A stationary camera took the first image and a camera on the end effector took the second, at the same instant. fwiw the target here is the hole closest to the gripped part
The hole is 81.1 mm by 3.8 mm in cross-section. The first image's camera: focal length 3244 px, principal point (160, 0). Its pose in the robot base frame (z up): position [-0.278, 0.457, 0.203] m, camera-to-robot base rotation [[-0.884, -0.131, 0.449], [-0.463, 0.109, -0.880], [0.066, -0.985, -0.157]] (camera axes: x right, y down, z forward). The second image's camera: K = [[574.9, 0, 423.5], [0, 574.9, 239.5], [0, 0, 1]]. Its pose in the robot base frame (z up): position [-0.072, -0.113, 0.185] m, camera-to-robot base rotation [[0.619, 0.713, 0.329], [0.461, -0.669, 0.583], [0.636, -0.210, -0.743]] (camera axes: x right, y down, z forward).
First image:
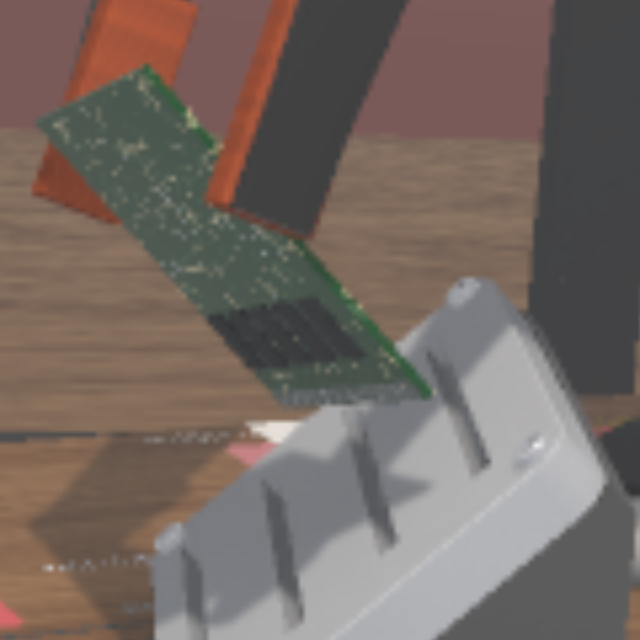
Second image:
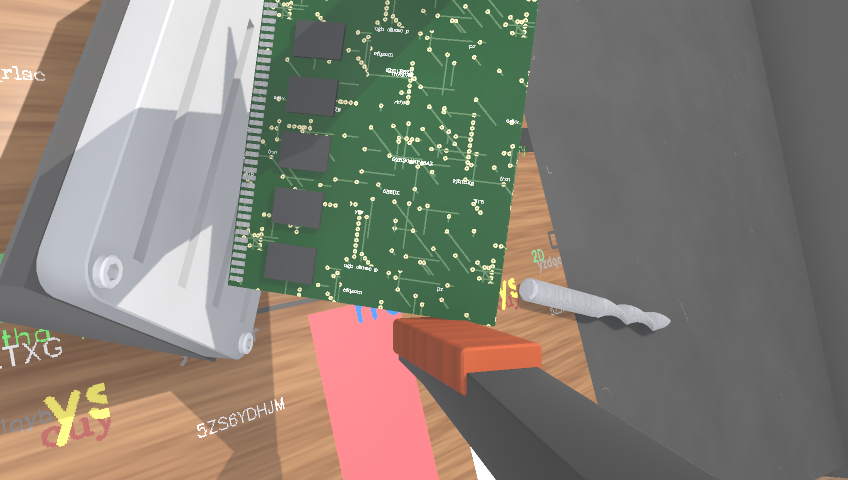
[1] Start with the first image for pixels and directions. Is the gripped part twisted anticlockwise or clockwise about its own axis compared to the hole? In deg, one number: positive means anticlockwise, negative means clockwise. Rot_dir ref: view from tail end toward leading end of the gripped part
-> 21
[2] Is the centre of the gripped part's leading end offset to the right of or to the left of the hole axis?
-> right
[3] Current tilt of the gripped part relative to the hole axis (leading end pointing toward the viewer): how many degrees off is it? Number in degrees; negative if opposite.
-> 4
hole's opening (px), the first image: (367, 471)
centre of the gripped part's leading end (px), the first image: (355, 401)
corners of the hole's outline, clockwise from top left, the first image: (341, 410), (357, 396), (398, 541), (379, 557)
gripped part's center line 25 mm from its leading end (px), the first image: (257, 290)
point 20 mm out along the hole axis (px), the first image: (290, 384)
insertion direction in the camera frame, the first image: [0.66, 0.74, 0.13]
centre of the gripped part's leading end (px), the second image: (248, 132)
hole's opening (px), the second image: (220, 142)
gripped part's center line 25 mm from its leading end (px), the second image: (341, 143)
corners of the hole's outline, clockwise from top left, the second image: (249, 17), (254, 27), (185, 289), (177, 284)
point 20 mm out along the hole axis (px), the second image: (291, 145)
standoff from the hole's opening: 10.5 mm
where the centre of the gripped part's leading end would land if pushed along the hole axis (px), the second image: (209, 130)
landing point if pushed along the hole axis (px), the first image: (395, 447)
